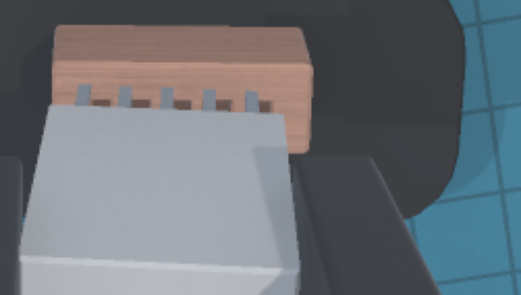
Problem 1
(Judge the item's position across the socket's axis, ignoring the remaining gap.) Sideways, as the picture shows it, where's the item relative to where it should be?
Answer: Too far left

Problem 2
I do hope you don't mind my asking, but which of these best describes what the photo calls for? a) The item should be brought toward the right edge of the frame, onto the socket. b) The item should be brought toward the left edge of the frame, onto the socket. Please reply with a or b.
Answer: a

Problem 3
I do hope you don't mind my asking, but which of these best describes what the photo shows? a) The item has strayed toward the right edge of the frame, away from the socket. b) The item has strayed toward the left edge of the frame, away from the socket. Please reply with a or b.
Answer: b

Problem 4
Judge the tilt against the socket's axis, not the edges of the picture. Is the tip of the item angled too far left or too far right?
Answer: Too far right

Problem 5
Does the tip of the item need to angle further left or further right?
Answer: Further left

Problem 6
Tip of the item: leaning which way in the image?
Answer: Right

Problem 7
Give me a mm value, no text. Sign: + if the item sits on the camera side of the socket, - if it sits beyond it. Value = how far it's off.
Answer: 3.5

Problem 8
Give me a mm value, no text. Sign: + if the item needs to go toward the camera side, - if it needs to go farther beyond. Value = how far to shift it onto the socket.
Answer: -3.5

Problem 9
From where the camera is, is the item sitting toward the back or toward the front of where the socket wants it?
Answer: front
